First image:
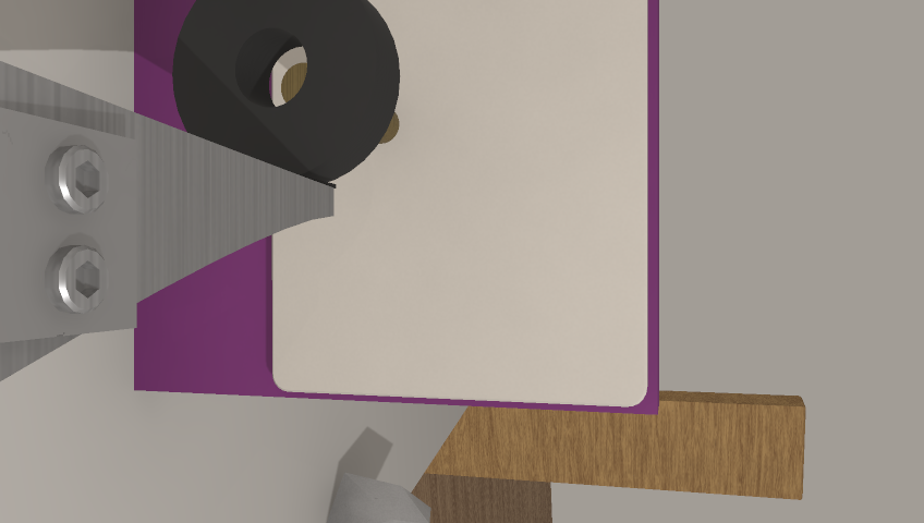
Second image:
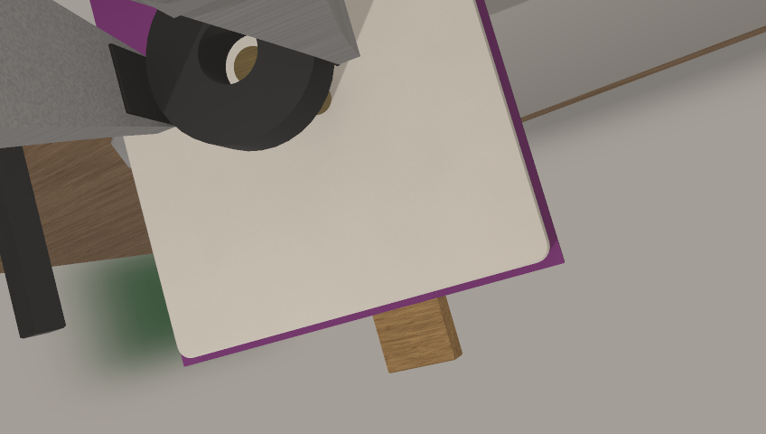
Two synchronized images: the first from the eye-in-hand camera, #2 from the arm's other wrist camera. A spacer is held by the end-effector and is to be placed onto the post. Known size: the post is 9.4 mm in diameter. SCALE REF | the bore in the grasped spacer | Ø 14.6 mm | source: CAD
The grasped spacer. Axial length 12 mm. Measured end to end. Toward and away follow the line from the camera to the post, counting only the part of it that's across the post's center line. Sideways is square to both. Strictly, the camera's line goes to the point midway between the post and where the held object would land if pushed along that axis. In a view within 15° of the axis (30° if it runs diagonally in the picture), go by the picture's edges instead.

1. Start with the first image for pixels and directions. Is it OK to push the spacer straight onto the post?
Yes. It's lined up and straight, so push it straight on.
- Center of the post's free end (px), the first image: [302, 86]
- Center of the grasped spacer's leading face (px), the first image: [302, 83]
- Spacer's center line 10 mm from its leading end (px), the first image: [277, 70]
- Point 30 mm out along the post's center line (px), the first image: [215, 44]
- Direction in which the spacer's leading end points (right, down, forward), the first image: [0.25, 0.00, 0.97]
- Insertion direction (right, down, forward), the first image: [0.26, 0.00, 0.97]
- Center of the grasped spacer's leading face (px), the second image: [253, 64]
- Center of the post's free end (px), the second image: [251, 65]
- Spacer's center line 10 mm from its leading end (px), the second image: [232, 54]
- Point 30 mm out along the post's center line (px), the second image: [180, 28]
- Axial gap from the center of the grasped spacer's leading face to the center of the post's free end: 0.2 mm
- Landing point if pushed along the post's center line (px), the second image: [253, 65]
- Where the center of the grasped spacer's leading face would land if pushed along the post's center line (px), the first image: [302, 83]
